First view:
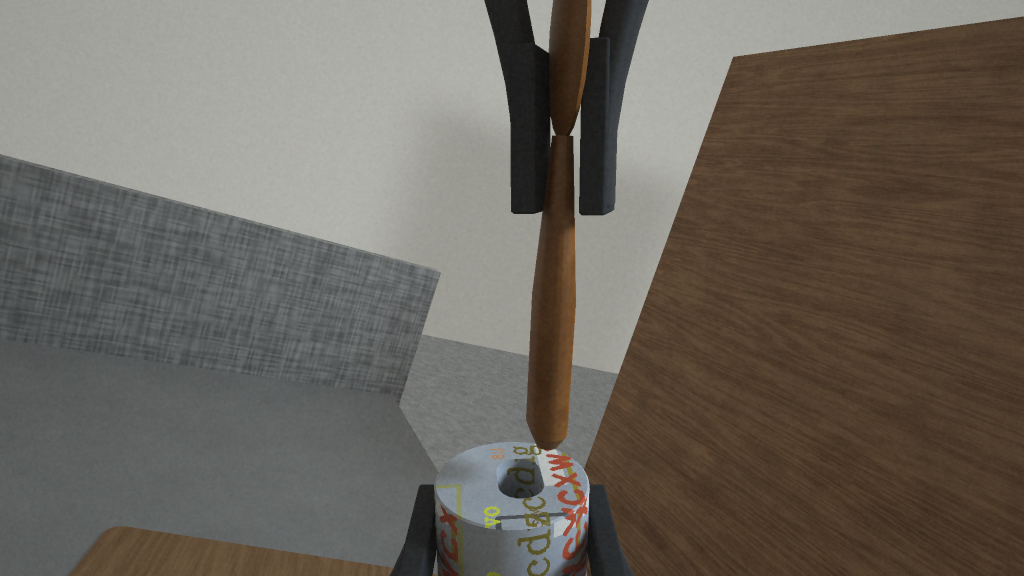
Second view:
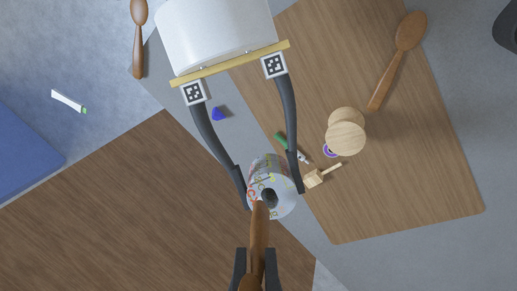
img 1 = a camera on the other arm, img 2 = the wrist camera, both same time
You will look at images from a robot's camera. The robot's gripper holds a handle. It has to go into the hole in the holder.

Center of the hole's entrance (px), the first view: (519, 477)
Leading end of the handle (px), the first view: (545, 440)
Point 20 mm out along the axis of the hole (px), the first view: (519, 406)
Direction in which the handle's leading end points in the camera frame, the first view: [-0.04, 0.97, 0.22]
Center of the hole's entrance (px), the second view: (270, 198)
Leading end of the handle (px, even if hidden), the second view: (261, 206)
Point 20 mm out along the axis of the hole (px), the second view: (270, 210)
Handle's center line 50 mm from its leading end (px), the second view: (258, 248)
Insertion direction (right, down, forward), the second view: [0.01, -0.27, 0.96]
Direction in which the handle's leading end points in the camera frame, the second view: [0.05, -0.29, 0.96]
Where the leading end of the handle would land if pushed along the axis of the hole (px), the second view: (261, 200)
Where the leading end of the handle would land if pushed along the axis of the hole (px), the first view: (544, 478)

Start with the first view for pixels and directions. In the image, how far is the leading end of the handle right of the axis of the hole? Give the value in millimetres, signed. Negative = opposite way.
7

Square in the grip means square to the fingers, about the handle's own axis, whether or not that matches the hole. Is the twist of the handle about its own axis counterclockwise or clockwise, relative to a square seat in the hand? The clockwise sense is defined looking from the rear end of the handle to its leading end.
Counterclockwise

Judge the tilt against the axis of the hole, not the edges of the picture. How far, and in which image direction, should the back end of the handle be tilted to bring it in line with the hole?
2.5° to the left

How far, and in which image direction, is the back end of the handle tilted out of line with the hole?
2.5° to the right

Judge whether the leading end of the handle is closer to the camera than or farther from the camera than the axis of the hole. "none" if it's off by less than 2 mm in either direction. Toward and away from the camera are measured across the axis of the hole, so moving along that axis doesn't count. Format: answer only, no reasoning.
none

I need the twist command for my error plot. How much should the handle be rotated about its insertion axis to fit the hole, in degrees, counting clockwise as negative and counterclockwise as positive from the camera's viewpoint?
-4.1°

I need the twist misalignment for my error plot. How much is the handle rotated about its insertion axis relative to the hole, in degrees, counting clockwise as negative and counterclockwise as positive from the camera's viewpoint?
4.1°

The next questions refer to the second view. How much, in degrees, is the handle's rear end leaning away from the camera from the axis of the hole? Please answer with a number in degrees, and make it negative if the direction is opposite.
1.1

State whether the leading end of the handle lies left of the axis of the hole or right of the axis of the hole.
Left
